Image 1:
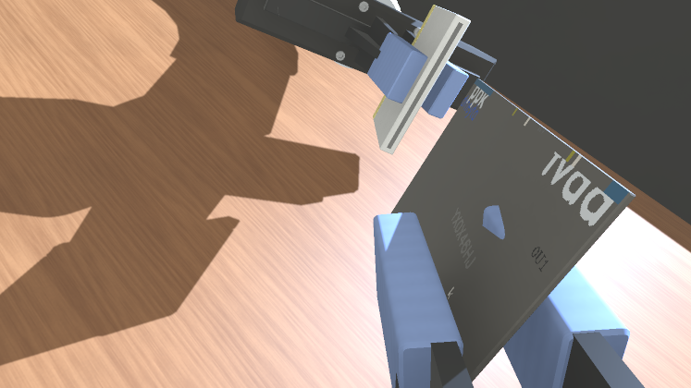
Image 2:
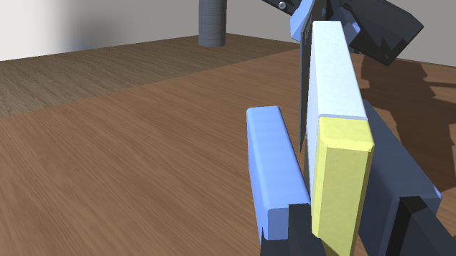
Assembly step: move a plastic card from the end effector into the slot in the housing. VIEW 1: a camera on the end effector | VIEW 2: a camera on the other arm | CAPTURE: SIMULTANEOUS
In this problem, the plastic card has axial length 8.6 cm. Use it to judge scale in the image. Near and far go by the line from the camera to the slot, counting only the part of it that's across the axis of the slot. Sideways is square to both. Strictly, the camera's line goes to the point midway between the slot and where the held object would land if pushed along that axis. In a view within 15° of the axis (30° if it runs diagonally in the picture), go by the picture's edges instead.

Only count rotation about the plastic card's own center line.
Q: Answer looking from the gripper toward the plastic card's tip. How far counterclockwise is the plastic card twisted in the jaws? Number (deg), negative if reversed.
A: -31.9
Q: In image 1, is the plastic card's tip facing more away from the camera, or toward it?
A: away
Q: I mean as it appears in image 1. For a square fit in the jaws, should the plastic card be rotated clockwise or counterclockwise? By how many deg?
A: counterclockwise, 31.9°
